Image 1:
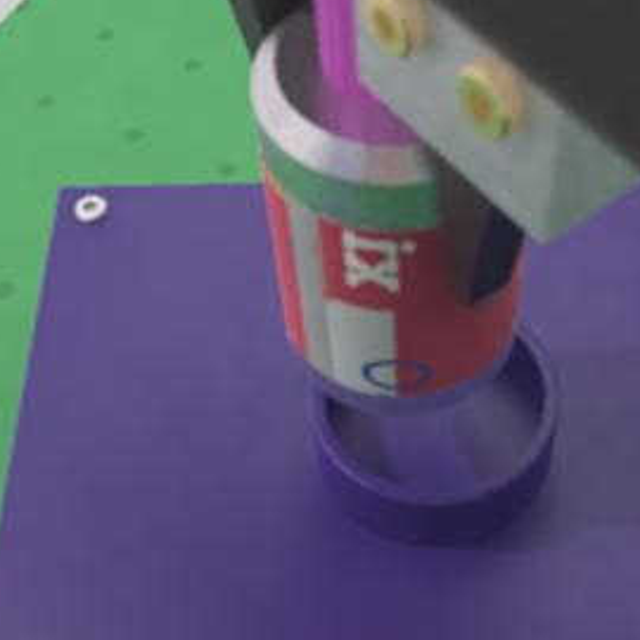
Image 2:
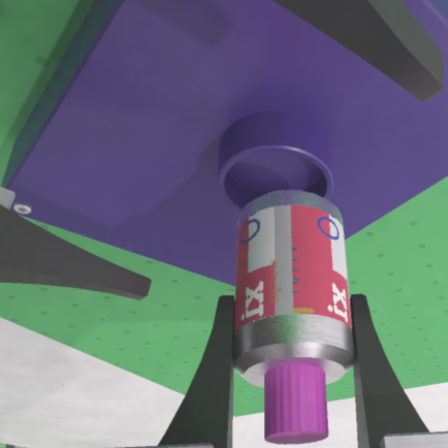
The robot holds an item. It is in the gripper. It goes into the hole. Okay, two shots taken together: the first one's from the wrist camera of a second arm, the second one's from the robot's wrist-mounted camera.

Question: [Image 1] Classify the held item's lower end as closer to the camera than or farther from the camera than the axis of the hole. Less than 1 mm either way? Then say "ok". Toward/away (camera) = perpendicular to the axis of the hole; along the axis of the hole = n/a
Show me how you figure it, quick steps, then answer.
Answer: Image 1: leading end at (401,330), hole at (434,391)
Image 2: leading end at (290,216), hole at (276,187)
Let g be the gap along the axis, d the offset away from image 1's camera, and s the offset to the right in image 1
s ≈ -3.4 mm
In image 1 it looks 6.4 mm out along the axis: 0.54 g + 0.84 d + 0.02 s = 6.4
In image 2 it looks 6.5 mm out along the axis: 0.78 g + 0.4 d + 0.49 s = 6.5
Solving: g = 9.7 mm, d = 1.4 mm
So: Farther
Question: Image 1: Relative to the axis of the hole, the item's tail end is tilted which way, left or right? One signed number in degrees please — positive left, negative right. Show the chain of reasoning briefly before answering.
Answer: Leading end at (401,330)
30 mm back along its center line: (396,125)
If it were straight, that would be at (396,125)
The difference has a component of 0.0 px left
At about 11.79 px/mm, that's 0.0 / 11.79 = 0.0 mm
Its tail end leans asin(0.0 / 30) = 0° that way
So: 0
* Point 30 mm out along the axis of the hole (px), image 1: (436,213)
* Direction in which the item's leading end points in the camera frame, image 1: [0.03, 0.55, 0.84]
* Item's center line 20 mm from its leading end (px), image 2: (292,294)
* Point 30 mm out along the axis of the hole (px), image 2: (277,299)
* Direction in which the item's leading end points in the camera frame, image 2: [-0.07, -0.88, 0.47]
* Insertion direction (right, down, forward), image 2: [-0.07, -0.88, 0.47]
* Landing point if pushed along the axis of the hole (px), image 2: (289,182)
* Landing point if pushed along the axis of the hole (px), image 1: (403,382)
